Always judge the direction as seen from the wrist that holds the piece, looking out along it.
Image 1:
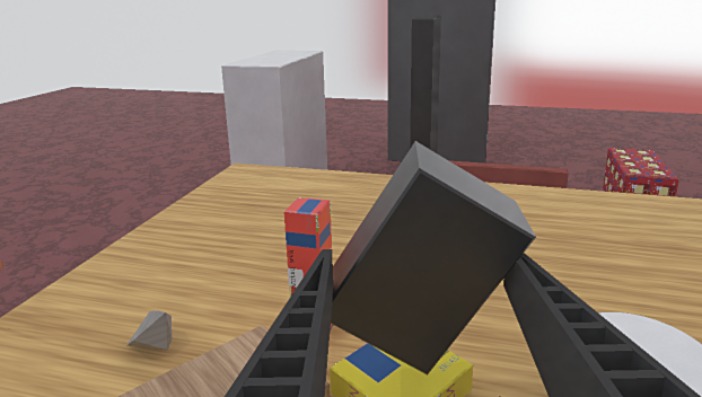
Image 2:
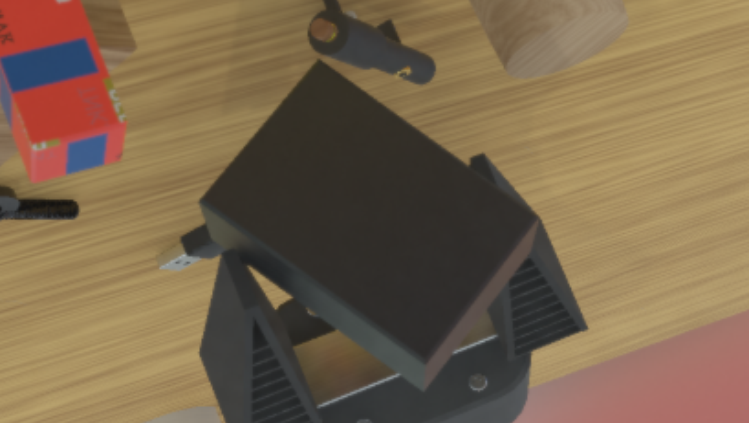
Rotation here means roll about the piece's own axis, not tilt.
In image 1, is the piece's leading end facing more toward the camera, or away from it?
Away
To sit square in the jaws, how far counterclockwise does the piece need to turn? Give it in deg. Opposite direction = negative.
+32
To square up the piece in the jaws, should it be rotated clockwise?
No
